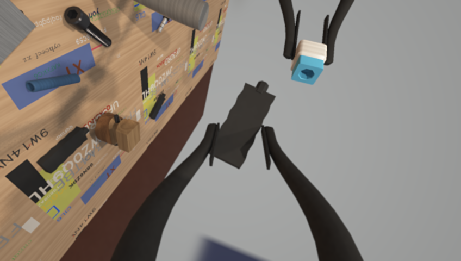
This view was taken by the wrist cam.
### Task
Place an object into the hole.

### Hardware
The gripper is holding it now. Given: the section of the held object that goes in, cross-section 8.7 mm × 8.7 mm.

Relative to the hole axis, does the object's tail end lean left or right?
left

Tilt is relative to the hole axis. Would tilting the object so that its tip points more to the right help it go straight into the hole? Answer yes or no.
no

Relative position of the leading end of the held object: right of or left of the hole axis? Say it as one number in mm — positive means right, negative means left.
-29.7

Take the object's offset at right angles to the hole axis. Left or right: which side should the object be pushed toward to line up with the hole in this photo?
right

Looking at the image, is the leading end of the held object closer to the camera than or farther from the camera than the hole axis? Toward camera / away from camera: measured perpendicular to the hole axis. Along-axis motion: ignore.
farther

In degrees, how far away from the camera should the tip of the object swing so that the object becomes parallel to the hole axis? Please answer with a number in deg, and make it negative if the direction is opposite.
3.5

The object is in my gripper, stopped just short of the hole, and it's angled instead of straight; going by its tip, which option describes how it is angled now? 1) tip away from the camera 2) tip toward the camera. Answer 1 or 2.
2

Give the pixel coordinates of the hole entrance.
(306, 74)

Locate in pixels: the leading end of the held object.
(263, 84)

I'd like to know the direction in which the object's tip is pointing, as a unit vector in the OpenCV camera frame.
[0.45, -0.83, 0.33]

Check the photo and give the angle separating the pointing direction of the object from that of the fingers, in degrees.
43.6

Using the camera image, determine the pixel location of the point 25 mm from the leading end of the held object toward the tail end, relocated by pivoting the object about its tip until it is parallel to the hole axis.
(257, 111)

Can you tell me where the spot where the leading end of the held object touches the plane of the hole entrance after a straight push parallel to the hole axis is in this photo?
(264, 79)
